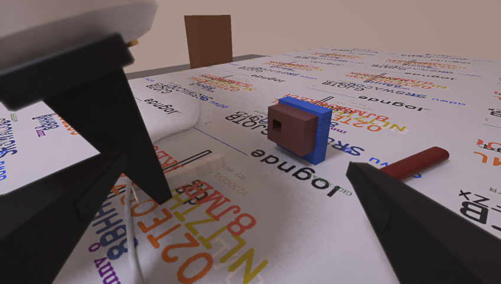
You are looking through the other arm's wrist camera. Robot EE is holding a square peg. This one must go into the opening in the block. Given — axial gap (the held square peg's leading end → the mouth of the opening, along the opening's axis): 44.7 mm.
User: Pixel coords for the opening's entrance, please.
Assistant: (276, 126)
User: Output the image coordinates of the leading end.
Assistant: (222, 160)
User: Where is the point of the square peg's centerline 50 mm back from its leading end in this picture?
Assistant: (137, 194)
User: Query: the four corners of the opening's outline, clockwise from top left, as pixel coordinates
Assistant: (272, 118), (281, 122), (280, 133), (272, 129)
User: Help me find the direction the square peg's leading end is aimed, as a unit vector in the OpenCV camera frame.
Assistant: [0.79, -0.30, 0.53]
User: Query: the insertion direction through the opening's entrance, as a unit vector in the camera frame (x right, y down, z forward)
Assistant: [0.79, -0.30, 0.53]
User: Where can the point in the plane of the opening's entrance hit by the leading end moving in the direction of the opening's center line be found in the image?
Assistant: (276, 139)
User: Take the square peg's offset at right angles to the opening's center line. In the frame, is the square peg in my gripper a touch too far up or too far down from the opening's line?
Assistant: down
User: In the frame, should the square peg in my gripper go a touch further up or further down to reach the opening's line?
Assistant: up
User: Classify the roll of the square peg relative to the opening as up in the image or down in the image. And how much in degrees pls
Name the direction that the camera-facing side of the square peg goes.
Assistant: Unclear from this view: somewhere between 19.0° up and 14.0° down. I'd look again from closer, or from another side.
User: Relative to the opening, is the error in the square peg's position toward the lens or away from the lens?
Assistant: Away from the lens
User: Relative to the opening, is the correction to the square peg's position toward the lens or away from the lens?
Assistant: Toward the lens
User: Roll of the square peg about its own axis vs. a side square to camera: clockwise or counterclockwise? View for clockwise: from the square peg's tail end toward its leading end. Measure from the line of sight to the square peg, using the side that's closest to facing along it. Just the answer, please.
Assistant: Clockwise
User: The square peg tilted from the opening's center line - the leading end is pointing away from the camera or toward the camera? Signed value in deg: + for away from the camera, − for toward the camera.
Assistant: 0.0
